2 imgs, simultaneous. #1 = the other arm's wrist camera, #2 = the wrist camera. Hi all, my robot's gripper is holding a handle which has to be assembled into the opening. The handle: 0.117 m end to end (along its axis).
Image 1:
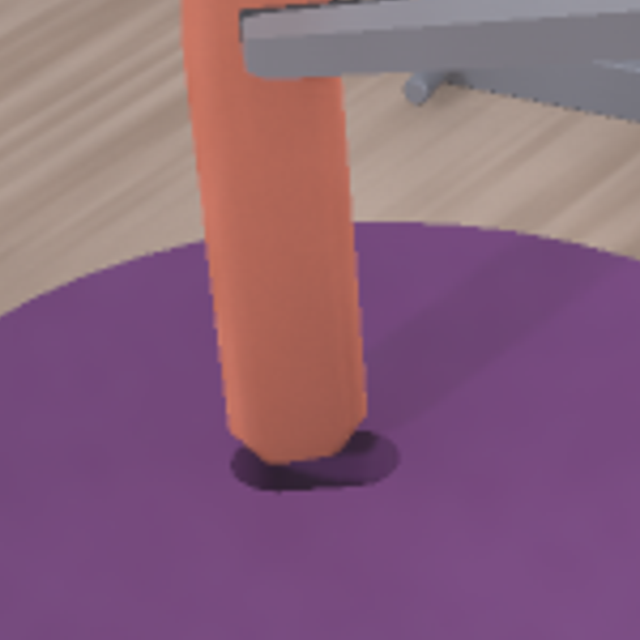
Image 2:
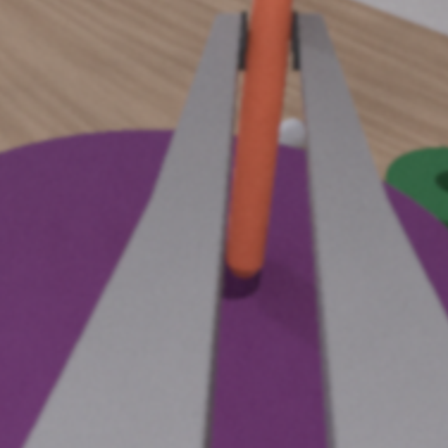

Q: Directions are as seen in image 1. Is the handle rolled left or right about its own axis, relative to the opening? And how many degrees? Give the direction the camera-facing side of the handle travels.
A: right, 4 deg
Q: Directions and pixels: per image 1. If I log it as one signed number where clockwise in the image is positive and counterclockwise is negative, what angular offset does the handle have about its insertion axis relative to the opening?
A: -4°
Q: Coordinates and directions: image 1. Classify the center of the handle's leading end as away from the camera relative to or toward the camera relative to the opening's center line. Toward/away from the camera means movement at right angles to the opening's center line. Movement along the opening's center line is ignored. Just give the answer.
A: away
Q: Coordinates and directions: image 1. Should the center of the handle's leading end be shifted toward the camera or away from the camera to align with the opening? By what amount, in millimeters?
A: toward, 1.7 mm
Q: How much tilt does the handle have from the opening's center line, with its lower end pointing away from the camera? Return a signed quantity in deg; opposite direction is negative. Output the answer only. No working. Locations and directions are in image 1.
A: -2
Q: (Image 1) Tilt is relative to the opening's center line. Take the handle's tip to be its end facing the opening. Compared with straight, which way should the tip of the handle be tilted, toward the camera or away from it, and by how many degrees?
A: Away from the camera, 2°
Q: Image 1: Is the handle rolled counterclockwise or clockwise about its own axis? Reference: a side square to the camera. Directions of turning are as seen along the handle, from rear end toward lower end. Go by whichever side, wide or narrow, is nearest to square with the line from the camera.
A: counterclockwise
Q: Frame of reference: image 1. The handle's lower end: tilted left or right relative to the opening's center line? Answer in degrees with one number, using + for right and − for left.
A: 3
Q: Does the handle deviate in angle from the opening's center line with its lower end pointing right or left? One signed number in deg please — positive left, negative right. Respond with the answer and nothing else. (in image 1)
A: -3
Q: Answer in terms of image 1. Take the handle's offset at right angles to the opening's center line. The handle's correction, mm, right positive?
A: 1.5 mm
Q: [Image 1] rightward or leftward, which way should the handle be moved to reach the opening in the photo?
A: rightward
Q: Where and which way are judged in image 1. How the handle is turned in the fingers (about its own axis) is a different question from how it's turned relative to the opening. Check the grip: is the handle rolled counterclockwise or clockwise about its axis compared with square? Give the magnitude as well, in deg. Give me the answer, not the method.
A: 0 deg
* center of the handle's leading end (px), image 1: x=301, y=449
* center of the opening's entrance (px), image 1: x=315, y=460
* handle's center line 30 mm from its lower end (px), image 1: x=275, y=194
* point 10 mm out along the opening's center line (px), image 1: x=312, y=381
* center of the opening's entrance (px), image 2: x=233, y=269
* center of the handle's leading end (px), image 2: x=243, y=264
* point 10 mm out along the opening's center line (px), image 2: x=235, y=227
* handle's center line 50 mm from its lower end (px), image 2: x=270, y=22
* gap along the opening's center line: 0.3 mm
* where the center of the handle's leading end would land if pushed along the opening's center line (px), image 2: x=243, y=265
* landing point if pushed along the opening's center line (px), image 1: x=301, y=451
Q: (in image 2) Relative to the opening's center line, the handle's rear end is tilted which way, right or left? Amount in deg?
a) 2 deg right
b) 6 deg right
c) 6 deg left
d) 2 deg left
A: a
